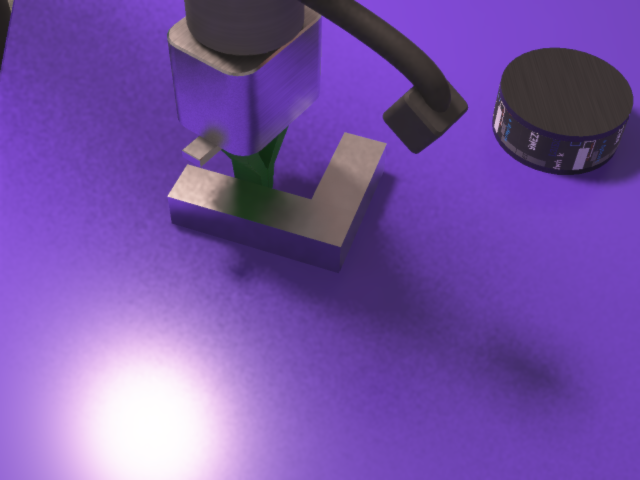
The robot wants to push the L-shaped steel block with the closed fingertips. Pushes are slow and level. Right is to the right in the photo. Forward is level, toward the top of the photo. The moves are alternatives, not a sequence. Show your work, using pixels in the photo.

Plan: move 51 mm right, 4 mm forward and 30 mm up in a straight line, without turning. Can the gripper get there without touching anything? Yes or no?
Path of the gripper's tip: [253, 183] to [338, 145]
Height above the table: 13 mm to 42 mm
Nothing is in the way.
Answer: Yes

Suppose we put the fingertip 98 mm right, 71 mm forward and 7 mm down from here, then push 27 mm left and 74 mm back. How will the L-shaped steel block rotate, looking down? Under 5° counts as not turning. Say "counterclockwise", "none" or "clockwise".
Center of mass: [294, 205]
Path: [404, 114] to [368, 196]
Looking along the push, its line passes 38 mm left of the center of mass.
Pushing on the left turns it clockwise.
Answer: clockwise

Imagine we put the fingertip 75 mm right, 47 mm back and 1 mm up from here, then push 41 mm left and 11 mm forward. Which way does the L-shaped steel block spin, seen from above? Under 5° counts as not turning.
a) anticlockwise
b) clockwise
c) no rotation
Center of mass: [294, 205]
Path: [378, 242] to [309, 227]
Looking along the push, its line passes 15 mm left of the center of mass.
Pushing on the left turns it clockwise.
Answer: b

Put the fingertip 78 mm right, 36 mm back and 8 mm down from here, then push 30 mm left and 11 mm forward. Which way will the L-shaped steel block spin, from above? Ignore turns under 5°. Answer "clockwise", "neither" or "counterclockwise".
Center of mass: [294, 205]
Path: [381, 238] to [332, 224]
Looking along the push, its line passes 1 mm right of the center of mass.
That leaves almost no lever to turn it.
Answer: neither

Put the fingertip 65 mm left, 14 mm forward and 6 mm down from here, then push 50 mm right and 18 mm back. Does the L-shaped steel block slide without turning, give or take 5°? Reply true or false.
Center of mass: [294, 205]
Path: [152, 172] to [229, 194]
Looking along the push, its line passes 1 mm right of the center of mass.
That leaves almost no lever to turn it.
Answer: true
